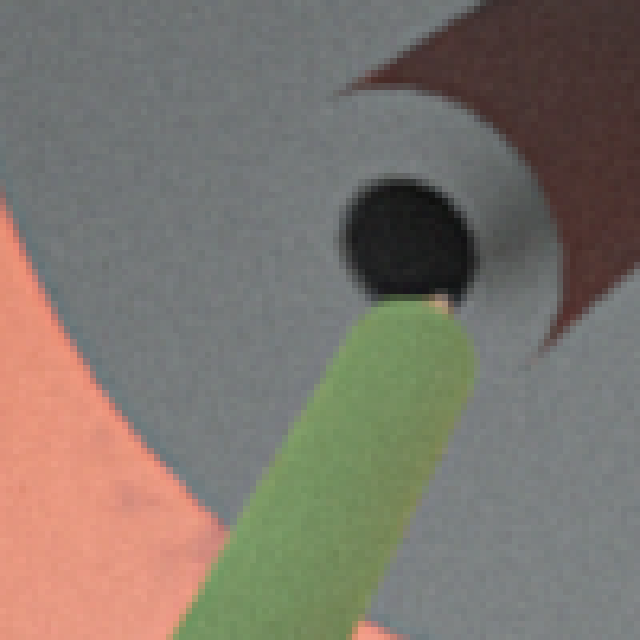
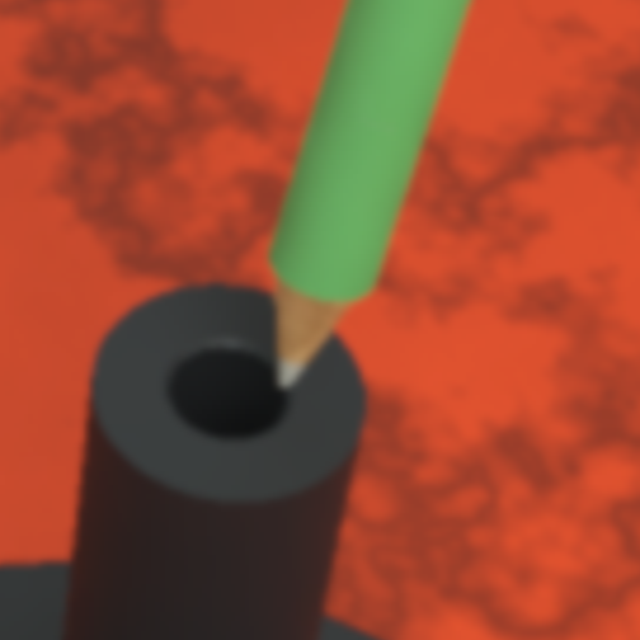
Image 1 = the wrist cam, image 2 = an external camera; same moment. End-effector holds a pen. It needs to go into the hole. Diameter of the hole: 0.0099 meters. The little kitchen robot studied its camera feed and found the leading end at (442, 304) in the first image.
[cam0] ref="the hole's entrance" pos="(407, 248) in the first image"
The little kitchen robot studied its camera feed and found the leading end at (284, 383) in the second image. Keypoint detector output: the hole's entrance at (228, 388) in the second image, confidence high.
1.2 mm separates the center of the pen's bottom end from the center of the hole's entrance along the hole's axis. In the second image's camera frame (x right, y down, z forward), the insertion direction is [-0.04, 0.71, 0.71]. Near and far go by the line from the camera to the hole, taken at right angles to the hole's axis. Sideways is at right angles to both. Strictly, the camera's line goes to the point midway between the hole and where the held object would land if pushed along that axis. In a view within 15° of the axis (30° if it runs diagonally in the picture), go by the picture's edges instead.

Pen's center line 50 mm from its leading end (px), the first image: (290, 587)
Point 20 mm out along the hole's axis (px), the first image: (276, 348)
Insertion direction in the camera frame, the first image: [0.42, -0.35, 0.84]
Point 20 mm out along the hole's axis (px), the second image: (254, 231)
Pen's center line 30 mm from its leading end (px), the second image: (379, 90)
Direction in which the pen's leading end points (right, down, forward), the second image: [-0.19, 0.82, 0.53]
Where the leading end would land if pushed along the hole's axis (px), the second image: (282, 391)
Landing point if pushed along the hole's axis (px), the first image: (449, 298)
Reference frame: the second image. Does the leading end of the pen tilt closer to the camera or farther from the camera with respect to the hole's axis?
Closer
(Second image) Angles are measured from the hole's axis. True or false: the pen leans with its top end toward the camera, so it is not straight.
False
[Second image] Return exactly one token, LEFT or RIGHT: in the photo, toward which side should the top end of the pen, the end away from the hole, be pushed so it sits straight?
LEFT
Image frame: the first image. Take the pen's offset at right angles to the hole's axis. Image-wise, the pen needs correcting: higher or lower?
Higher
